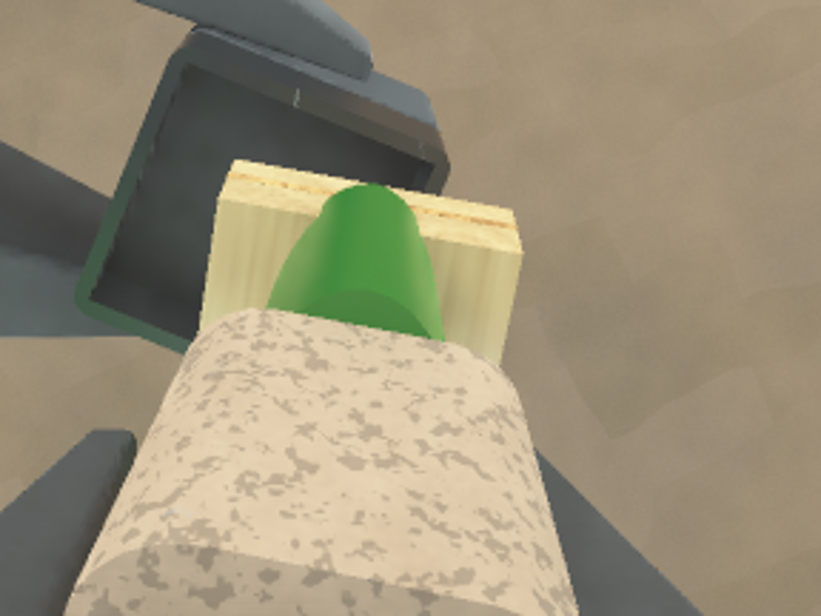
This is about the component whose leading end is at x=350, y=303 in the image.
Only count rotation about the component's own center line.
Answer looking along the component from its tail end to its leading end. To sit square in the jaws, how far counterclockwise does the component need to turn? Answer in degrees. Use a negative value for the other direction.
7
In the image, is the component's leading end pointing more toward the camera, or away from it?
Away
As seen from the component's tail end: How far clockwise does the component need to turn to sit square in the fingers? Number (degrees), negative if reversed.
-7
